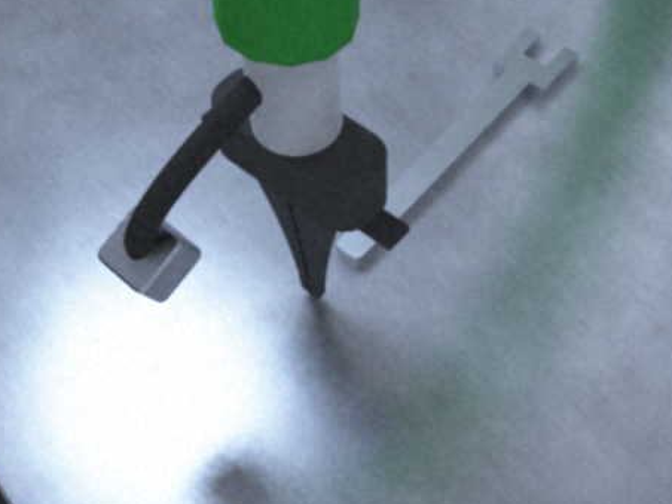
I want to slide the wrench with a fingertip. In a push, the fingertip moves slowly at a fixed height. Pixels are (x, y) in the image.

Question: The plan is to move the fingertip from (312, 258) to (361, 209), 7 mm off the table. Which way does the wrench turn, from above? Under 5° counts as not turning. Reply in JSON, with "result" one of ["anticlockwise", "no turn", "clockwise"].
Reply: {"result": "no turn"}
